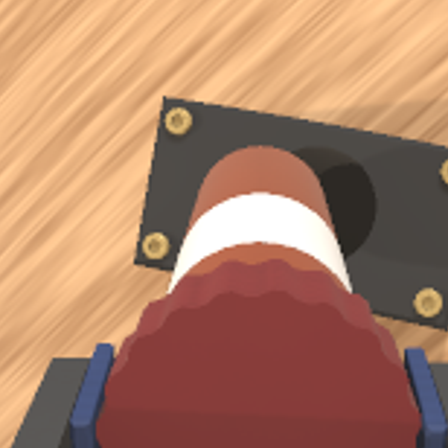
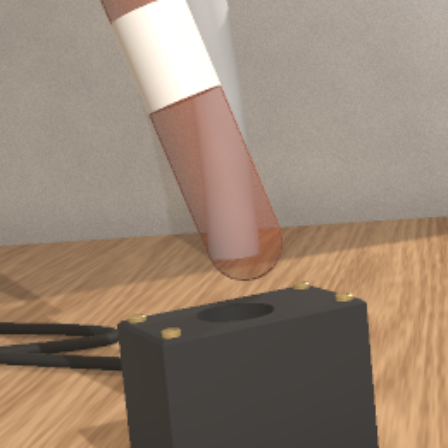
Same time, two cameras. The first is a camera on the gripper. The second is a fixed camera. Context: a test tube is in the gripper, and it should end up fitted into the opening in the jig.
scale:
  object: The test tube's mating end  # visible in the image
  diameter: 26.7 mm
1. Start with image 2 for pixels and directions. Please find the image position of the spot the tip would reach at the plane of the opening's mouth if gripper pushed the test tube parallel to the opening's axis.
[261, 306]
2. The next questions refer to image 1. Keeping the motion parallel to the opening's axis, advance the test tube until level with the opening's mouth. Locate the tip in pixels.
[270, 199]
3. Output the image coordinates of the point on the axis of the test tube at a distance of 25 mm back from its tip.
[261, 221]
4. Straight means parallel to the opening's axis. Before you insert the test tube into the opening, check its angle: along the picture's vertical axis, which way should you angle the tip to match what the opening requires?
Down
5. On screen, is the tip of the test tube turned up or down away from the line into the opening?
up
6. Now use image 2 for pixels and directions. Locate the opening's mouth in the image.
[234, 312]
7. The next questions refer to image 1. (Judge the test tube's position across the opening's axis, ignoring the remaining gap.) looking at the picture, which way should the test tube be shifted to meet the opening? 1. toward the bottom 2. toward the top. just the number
1
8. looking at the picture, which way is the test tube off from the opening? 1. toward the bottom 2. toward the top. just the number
2
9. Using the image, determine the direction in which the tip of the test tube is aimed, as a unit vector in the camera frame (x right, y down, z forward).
[0.04, -0.39, 0.92]
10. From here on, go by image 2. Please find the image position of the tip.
[259, 277]
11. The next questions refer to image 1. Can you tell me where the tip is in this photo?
[261, 197]
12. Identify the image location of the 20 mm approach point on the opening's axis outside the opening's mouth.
[301, 203]
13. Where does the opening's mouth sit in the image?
[316, 206]
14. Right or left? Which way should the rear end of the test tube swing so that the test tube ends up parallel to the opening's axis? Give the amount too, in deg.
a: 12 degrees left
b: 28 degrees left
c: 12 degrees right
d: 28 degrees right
a
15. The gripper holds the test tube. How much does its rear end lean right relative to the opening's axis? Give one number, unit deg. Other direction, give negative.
12
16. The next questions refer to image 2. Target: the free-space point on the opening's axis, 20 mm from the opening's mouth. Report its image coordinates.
[229, 254]
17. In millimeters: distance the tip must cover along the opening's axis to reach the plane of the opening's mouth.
10.3 mm
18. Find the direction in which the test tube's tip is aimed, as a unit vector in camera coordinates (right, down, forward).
[0.38, 0.92, 0.05]
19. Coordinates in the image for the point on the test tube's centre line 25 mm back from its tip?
[231, 210]
